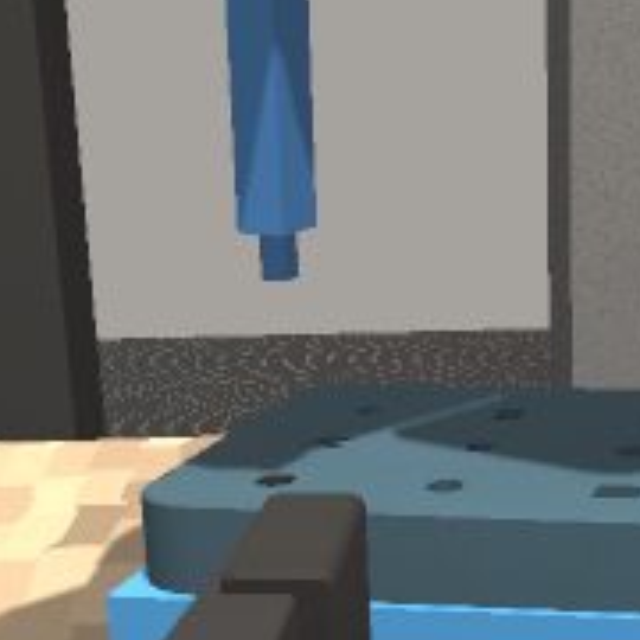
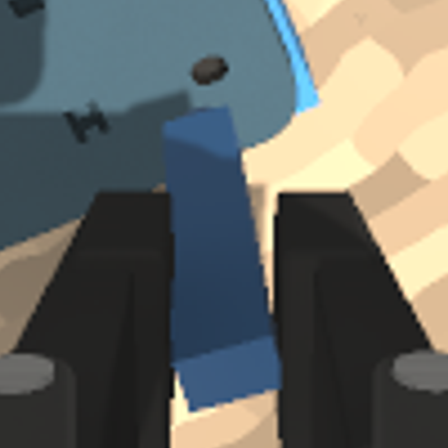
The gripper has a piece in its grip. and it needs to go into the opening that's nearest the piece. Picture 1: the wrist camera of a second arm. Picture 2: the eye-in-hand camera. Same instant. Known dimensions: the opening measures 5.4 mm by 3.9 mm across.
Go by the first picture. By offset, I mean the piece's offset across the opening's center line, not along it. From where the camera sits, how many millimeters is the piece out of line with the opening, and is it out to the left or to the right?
1.8 mm, to the right
